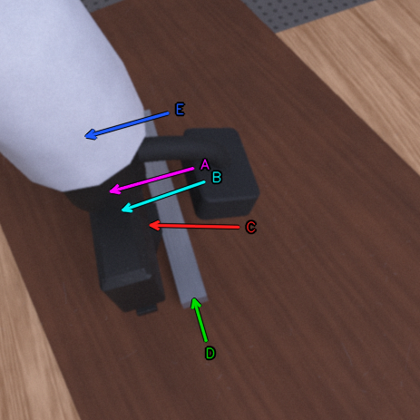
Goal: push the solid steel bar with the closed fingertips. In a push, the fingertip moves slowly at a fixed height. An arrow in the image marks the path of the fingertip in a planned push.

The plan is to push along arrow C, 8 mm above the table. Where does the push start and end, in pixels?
From [238, 227] to [151, 225]

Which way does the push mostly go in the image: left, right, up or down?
left

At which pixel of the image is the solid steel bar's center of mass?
[164, 198]

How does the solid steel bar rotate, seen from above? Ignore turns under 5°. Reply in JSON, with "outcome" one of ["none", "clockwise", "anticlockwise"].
{"outcome": "clockwise"}
